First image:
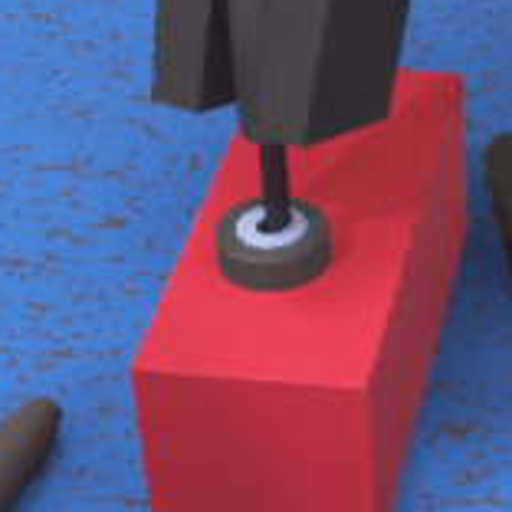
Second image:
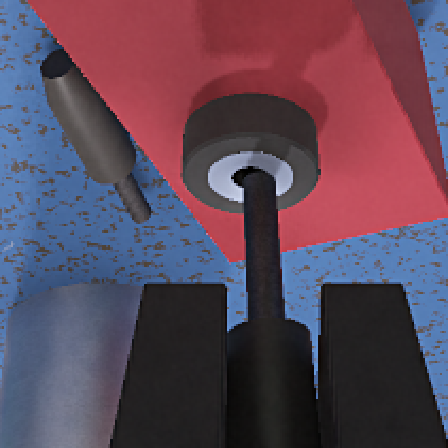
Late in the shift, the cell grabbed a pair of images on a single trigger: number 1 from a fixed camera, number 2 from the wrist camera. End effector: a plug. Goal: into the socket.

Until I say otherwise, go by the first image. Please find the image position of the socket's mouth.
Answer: [271, 226]
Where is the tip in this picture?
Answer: [278, 225]
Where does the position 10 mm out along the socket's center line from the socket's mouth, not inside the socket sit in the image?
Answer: [265, 170]
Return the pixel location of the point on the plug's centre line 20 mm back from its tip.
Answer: [269, 115]
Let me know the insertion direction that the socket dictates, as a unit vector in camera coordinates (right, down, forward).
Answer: [0.00, 0.81, 0.58]
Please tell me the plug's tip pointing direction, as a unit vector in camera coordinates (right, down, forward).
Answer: [-0.02, 0.78, 0.63]
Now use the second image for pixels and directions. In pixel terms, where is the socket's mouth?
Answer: [250, 177]
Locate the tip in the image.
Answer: [258, 176]
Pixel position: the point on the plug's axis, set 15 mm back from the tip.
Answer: [266, 307]
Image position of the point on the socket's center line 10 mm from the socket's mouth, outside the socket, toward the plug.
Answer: [250, 259]
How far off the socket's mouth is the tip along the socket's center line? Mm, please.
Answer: 0.2 mm
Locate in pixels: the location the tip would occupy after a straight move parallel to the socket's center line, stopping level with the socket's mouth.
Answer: [258, 175]
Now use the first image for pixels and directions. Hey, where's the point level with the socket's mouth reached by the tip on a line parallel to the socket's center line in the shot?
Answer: [278, 226]
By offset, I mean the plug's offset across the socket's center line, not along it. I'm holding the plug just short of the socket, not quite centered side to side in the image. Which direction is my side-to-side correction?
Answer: Leftward.
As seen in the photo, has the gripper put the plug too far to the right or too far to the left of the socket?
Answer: It has put it too far to the right.
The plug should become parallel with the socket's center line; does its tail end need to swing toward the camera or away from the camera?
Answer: away
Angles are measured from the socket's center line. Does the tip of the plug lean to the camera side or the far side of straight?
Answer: It leans to the far side, by 3°.
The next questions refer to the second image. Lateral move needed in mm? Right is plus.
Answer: -1.0 mm
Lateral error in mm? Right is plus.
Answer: 1.0 mm
